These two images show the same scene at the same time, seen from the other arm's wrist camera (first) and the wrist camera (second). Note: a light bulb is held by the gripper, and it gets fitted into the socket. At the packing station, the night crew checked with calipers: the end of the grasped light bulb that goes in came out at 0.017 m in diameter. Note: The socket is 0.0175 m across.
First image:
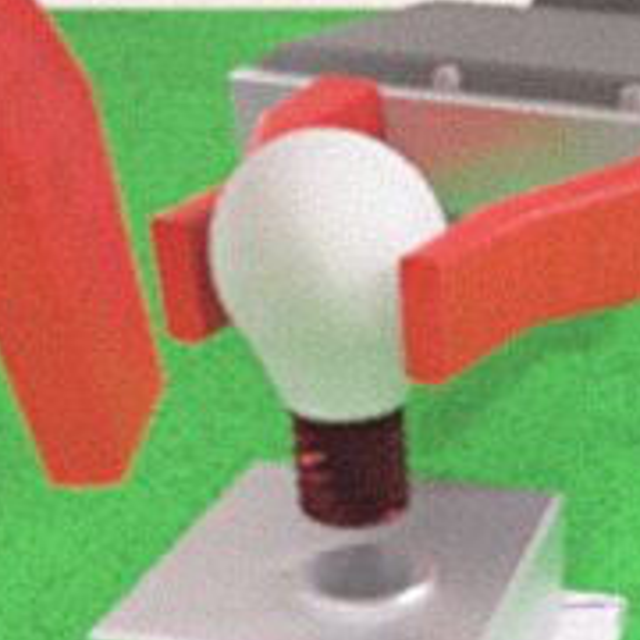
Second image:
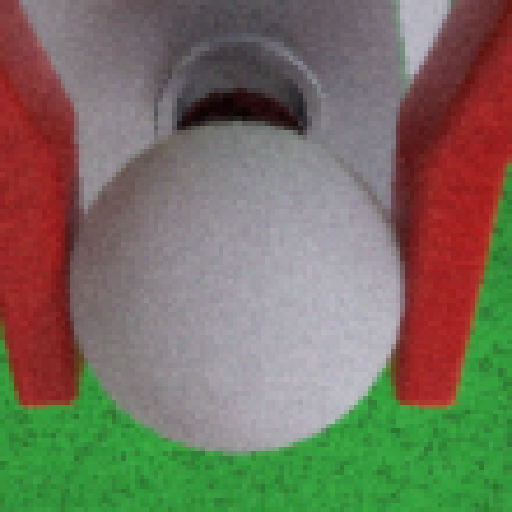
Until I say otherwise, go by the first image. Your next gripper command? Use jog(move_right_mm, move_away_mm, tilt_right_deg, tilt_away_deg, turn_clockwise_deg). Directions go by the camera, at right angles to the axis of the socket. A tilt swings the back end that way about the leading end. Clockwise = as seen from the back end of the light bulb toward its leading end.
jog(0.1, -0.1, 1, 0, 0)
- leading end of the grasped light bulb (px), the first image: [355, 506]
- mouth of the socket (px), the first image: [361, 570]
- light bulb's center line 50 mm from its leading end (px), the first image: [321, 148]
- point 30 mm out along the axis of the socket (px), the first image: [346, 380]
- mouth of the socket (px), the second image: [240, 122]
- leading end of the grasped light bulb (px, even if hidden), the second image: [239, 150]
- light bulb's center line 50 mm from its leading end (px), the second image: [235, 362]
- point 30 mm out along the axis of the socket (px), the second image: [242, 215]
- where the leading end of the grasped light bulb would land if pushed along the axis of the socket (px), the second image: [238, 122]
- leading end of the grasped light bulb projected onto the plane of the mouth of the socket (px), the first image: [360, 570]
